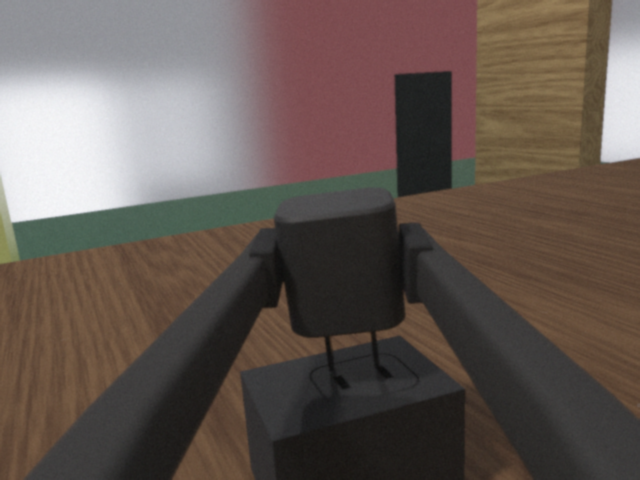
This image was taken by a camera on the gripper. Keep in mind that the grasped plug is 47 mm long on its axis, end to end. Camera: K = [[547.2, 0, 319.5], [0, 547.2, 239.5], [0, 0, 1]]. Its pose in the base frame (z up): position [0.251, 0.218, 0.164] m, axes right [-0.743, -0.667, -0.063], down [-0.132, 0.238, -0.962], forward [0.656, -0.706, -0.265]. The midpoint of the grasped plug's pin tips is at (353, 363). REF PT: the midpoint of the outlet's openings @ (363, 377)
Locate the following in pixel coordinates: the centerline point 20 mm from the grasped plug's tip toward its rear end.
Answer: (345, 298)

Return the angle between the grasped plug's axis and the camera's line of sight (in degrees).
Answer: 60

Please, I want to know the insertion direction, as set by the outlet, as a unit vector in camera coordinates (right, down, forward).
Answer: [0.06, 0.96, 0.26]

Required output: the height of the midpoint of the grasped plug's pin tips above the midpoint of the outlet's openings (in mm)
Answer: 2

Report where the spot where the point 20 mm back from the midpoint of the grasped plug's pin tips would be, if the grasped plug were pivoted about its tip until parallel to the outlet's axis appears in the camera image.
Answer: (350, 297)

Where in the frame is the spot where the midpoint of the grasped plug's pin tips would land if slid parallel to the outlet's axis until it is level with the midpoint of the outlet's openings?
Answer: (354, 368)

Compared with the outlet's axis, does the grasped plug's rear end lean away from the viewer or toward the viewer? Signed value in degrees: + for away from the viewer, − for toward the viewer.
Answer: -2

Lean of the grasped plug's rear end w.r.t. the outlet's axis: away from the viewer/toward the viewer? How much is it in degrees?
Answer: 2° toward

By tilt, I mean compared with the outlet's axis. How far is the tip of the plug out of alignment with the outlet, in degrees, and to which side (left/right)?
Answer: 4 degrees, right

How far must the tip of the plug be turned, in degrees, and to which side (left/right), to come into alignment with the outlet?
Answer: 4 degrees, left

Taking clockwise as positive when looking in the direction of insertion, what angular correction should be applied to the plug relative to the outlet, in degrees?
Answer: -21°

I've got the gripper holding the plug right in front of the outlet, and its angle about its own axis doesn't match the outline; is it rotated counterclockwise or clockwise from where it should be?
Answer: It's rotated 21° clockwise from where it should be.

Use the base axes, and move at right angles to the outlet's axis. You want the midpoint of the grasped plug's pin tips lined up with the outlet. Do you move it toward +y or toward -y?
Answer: +y

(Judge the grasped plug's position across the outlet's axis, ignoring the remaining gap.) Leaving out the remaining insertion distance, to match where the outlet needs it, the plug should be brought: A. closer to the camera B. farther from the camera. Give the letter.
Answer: A

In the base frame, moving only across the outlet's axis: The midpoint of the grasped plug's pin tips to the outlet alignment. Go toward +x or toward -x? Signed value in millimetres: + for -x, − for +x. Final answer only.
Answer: 5

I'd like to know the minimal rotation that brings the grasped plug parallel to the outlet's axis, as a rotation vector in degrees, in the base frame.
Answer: [4, -2, 0]

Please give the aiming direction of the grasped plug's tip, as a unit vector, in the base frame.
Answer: [-0.03, -0.06, -1.00]
